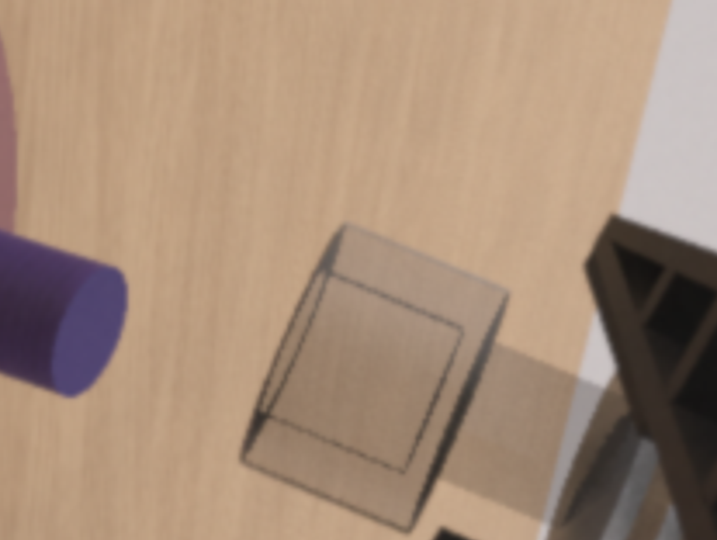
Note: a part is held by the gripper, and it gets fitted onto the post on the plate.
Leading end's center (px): [293, 340]
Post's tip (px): [91, 332]
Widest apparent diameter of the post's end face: 139 px
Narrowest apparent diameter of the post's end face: 60 px
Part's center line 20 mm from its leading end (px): [476, 418]
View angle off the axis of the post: 65°
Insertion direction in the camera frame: [-0.94, -0.28, 0.21]
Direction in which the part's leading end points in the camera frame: [-0.92, -0.39, 0.01]
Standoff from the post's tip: 0.0225 m
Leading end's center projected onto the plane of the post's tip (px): [97, 276]

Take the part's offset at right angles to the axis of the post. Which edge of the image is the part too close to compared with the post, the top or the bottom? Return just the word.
top

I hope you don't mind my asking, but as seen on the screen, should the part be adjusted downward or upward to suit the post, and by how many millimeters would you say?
Downward, 5.7 mm

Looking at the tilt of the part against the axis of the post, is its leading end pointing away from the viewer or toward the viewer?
Toward

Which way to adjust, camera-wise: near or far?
Far.

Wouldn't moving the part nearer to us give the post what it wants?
No

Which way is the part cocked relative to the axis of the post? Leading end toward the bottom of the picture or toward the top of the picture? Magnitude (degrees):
Up, 4°

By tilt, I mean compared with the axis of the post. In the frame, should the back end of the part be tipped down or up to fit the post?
up
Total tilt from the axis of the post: 13°
